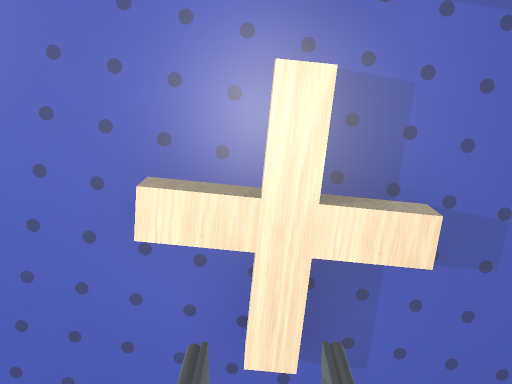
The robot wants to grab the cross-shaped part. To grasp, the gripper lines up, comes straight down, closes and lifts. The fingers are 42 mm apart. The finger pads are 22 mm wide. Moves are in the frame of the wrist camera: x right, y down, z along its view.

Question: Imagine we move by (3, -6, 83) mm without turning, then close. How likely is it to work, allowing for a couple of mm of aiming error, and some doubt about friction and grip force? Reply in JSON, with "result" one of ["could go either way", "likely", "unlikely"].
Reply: {"result": "could go either way"}

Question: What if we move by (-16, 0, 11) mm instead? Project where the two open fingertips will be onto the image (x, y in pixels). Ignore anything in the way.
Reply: (172, 357) and (277, 356)

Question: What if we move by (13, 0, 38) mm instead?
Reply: (245, 336) and (338, 335)

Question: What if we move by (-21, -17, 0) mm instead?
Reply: (153, 322) and (265, 321)

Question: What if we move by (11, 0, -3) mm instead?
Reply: (237, 370) and (351, 369)

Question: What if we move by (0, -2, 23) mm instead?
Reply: (214, 342) and (313, 341)

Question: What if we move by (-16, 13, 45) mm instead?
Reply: (184, 358) and (273, 357)

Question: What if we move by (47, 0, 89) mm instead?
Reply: (308, 308) and (382, 307)
